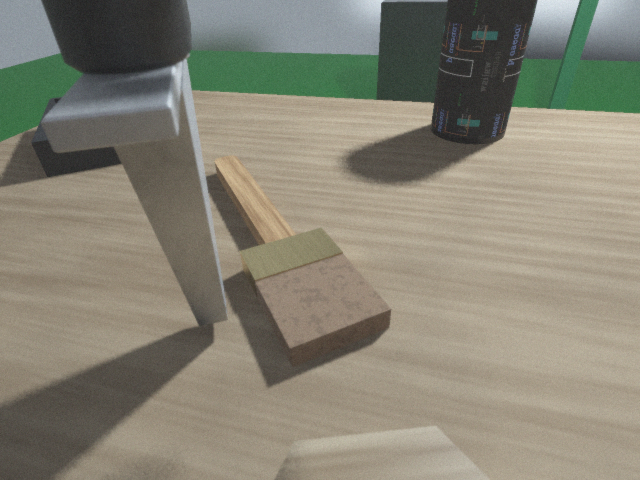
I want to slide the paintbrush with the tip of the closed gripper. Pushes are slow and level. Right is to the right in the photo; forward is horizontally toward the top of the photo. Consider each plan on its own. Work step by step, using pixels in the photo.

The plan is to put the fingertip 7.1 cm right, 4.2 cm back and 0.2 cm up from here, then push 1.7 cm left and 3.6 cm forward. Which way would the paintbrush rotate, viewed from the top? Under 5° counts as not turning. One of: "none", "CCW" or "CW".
Center of mass: (279, 243)
Path: (379, 391) to (330, 319)
Looking along the push, its line passes 0.1 cm left of the center of mass.
That leaves almost no lever to turn it.
Answer: none

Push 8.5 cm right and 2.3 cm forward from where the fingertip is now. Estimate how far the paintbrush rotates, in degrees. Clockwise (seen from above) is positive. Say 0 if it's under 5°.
Center of mass: (279, 243)
Path: (213, 315) to (392, 278)
Looking along the push, its line passes 4.7 cm right of the center of mass.
Pushing on the right turns it counterclockwise.
Answer: -33

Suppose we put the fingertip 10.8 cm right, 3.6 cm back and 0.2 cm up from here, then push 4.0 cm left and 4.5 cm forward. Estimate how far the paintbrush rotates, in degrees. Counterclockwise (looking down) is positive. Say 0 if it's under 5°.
Center of mass: (279, 243)
Path: (475, 377) to (359, 296)
The line of the push goes through the center of mass.
That leaves almost no lever to turn it.
Answer: 0

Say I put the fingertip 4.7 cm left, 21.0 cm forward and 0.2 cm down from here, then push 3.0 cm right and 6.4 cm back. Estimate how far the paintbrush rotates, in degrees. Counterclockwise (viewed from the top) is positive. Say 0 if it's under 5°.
Center of mass: (279, 243)
Path: (211, 144) to (233, 176)
The line of the push goes through the center of mass.
That leaves almost no lever to turn it.
Answer: 0

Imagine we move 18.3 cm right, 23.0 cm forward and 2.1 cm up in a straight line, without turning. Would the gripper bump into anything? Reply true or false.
Path of the gripper's tip: (213, 315) to (470, 103)
Height above the table: 0.6 cm to 2.7 cm
After 1.8 cm, a finger hits the paintbrush at (251, 272).
Answer: true
